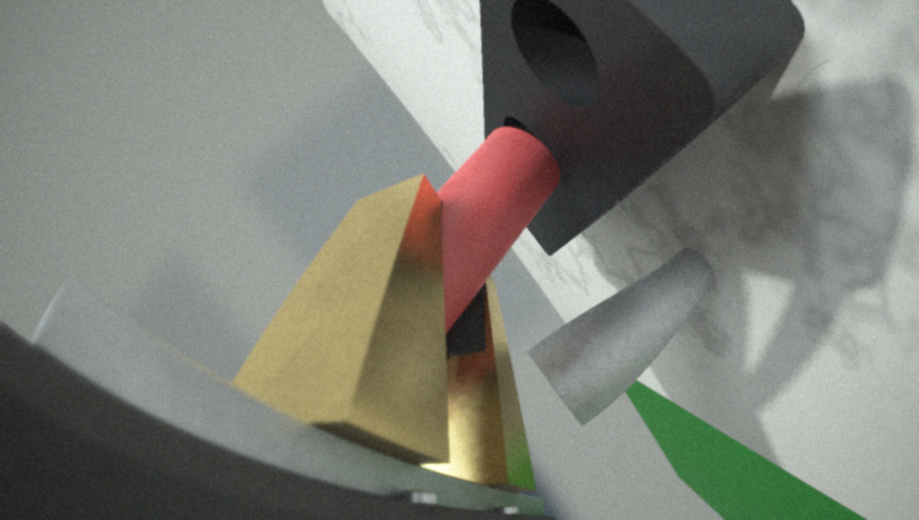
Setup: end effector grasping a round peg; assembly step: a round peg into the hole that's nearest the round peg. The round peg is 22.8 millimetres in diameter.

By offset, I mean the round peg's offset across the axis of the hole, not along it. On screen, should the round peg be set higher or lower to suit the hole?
higher
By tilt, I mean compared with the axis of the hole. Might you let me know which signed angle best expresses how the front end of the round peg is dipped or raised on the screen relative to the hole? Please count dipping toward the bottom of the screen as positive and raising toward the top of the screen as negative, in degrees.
-13°
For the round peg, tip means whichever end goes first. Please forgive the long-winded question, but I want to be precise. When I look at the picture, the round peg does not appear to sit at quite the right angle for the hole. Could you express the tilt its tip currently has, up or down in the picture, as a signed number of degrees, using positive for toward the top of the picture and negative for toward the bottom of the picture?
+13°
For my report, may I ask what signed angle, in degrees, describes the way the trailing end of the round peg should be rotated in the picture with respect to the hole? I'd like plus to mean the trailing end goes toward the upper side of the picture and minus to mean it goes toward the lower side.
+13°
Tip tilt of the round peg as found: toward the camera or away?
As found, the tip is tilted 18° away from the camera.
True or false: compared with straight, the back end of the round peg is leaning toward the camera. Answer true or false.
true
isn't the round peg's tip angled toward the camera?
no
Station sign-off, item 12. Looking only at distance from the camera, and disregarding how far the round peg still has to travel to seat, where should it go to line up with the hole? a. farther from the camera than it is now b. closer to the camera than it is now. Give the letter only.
a
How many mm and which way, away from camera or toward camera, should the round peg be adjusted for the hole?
4.4 mm away from the camera.
